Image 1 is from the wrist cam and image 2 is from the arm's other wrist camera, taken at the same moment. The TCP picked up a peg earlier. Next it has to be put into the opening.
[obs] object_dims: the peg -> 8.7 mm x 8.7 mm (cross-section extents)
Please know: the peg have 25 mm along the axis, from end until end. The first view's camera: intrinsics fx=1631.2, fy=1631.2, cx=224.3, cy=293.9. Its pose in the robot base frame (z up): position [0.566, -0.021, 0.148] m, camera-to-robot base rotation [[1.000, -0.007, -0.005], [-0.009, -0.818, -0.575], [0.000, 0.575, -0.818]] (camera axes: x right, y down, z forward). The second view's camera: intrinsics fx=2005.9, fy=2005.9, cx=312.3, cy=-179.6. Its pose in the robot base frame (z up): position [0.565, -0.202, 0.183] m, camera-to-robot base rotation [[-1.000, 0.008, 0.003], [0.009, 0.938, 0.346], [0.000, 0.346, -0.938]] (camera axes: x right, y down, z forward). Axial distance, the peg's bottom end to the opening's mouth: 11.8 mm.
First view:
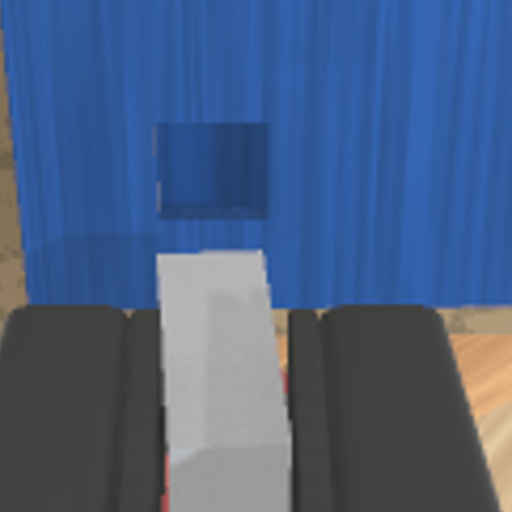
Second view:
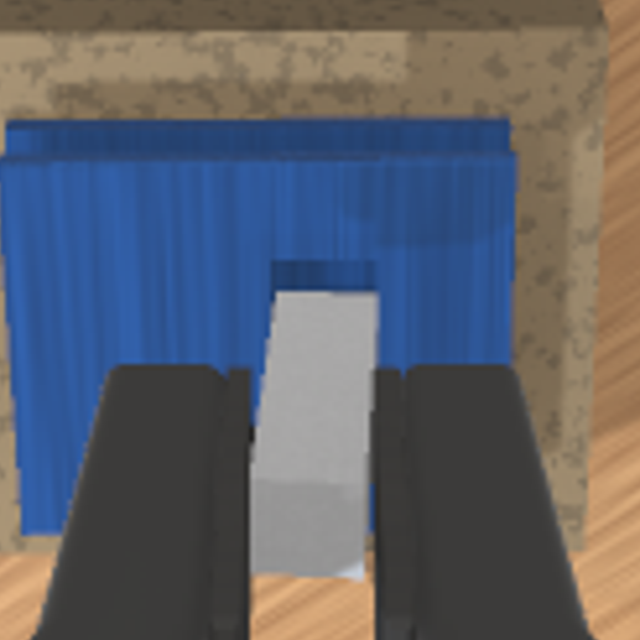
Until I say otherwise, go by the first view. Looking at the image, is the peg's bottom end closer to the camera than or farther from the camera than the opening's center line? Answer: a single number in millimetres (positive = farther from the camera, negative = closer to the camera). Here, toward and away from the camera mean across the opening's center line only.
5
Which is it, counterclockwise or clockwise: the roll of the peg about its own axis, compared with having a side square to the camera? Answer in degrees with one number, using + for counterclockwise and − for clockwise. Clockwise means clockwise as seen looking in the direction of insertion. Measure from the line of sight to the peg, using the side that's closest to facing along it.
-5
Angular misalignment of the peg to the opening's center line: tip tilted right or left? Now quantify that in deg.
left, 4°
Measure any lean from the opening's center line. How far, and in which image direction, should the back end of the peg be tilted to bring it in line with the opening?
4° to the left
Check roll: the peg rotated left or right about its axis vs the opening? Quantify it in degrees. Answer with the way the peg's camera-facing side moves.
right, 1°
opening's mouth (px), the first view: (212, 172)
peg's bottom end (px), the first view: (210, 295)
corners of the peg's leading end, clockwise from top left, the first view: (157, 254), (262, 250), (261, 335), (159, 339)
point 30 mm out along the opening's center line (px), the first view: (209, 381)
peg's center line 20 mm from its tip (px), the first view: (226, 449)
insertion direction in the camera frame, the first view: [0.00, -0.57, 0.82]
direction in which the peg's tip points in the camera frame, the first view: [-0.07, -0.57, 0.82]
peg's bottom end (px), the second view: (327, 335)
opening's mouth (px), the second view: (324, 306)
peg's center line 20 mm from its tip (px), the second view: (311, 487)
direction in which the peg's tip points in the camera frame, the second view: [0.07, -0.35, 0.94]
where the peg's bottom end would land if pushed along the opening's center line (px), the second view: (326, 260)
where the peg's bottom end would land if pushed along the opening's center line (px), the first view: (211, 220)
